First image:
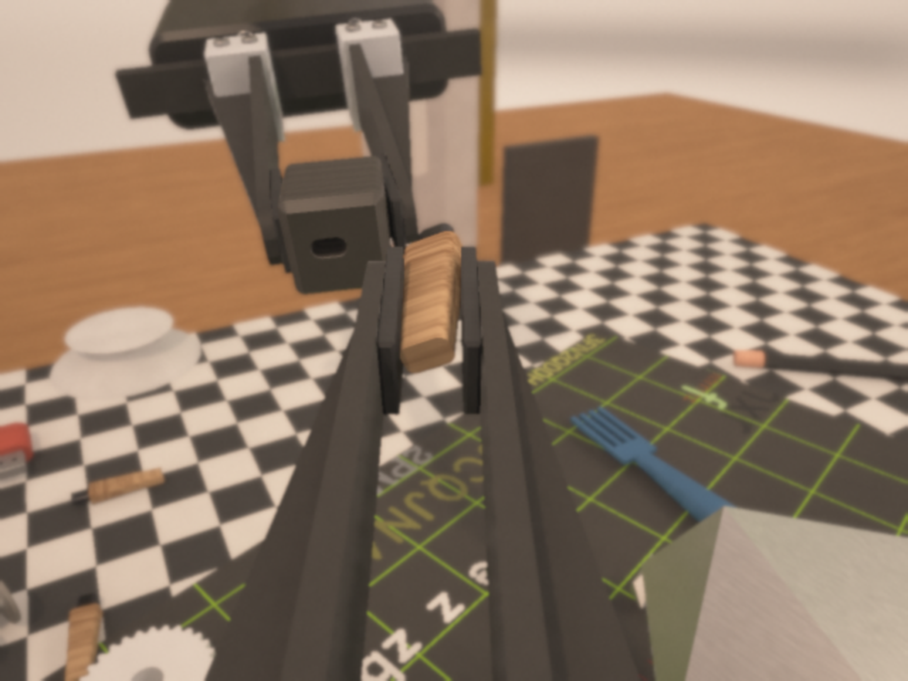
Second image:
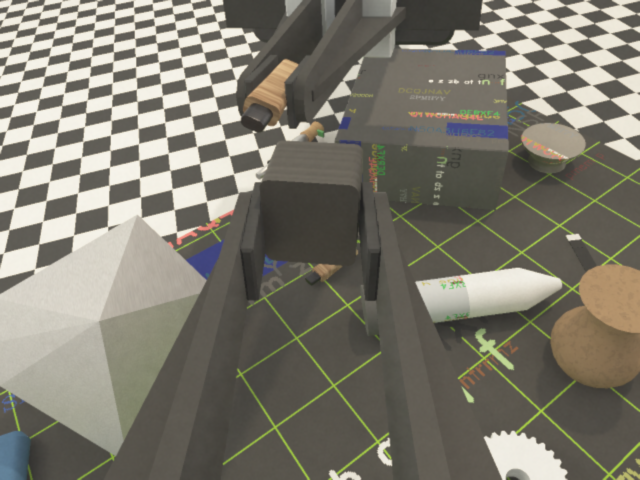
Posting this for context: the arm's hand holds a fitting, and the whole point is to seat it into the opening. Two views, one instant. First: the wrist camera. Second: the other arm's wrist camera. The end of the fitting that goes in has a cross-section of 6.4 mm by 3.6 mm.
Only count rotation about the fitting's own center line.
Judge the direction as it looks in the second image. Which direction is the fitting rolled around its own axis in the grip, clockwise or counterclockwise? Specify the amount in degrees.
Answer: 22° clockwise

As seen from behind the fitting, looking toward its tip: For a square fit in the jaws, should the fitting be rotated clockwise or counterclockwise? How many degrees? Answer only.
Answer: 22° clockwise

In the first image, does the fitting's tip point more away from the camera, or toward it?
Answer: away

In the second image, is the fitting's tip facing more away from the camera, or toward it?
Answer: toward
